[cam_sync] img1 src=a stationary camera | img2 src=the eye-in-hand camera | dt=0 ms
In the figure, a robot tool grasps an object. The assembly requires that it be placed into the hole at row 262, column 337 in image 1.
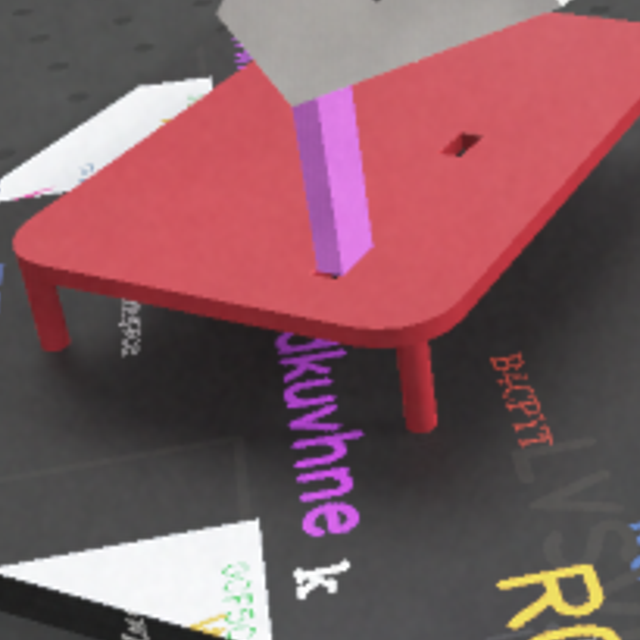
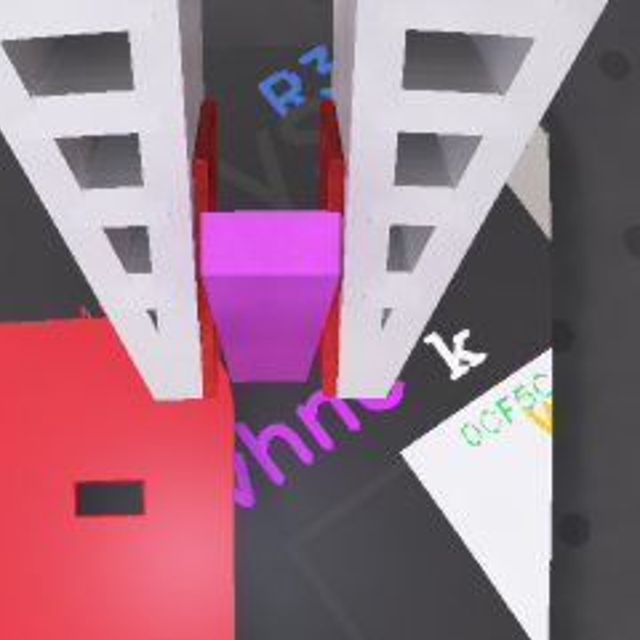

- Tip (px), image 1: (345, 258)
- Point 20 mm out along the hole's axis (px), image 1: (321, 152)
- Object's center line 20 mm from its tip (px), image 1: (327, 133)
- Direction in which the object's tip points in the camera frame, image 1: [0.04, 0.84, 0.54]
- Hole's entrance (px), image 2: (109, 498)
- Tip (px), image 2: (268, 364)
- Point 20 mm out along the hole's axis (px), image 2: (85, 498)
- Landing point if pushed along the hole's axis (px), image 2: (268, 378)
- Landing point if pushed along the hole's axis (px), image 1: (358, 347)

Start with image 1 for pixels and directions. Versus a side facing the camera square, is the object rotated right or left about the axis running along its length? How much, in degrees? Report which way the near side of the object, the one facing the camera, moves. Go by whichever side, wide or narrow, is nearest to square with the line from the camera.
Left, 34°

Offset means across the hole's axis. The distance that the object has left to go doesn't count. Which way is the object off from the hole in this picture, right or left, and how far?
Right, 1.3 mm

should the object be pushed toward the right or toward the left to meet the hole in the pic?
toward the left

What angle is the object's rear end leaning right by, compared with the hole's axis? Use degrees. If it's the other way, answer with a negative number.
0

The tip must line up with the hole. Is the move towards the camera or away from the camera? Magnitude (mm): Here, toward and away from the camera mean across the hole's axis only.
Away, 26.3 mm

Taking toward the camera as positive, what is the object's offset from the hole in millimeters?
26.3 mm

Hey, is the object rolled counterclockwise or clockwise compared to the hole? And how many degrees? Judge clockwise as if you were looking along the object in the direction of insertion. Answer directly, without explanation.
0°

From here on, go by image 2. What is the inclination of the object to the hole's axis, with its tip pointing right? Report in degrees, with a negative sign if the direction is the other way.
0
